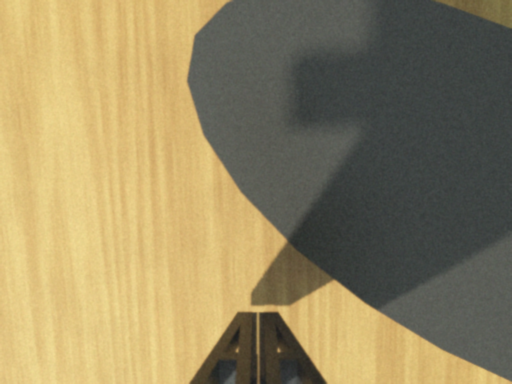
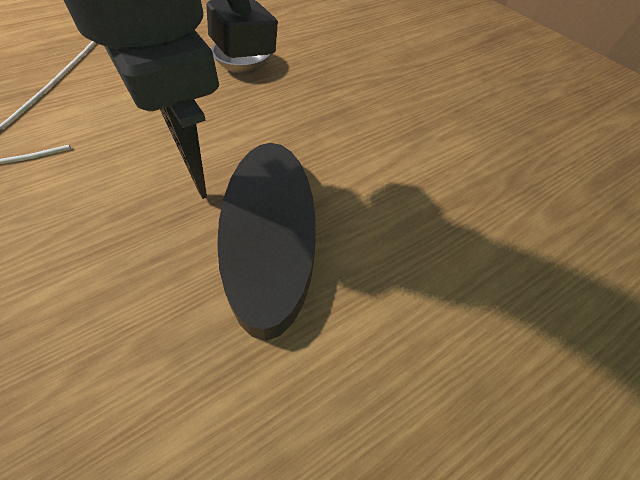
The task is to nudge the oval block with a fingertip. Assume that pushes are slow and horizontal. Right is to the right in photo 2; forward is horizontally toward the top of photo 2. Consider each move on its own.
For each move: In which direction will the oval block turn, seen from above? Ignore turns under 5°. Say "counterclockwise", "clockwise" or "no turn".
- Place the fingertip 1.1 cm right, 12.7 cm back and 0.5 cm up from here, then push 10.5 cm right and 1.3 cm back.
counterclockwise
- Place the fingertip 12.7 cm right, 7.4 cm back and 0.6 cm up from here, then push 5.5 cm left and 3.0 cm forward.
no turn
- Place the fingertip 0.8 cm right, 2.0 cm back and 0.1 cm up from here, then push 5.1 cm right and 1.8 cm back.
no turn
